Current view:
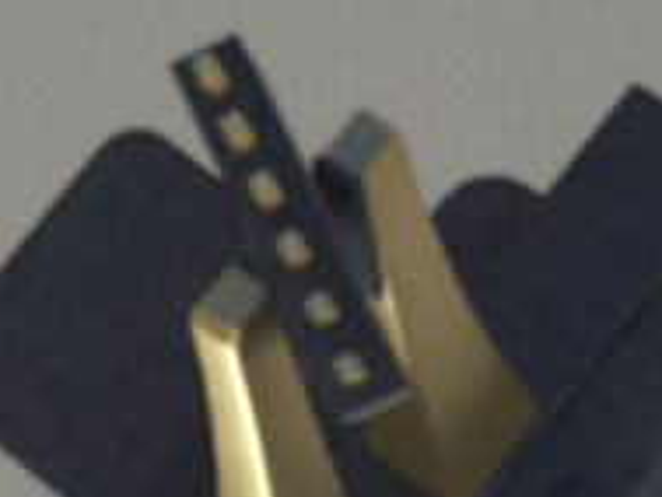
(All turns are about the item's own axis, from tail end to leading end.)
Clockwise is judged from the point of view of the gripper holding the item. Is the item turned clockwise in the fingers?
No

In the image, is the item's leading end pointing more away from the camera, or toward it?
Toward

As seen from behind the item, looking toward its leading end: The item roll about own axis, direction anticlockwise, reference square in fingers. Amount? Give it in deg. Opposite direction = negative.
+28

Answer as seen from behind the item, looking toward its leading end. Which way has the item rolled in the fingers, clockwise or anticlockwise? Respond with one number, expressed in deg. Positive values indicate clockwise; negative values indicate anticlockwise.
-28

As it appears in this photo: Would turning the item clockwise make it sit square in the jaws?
No
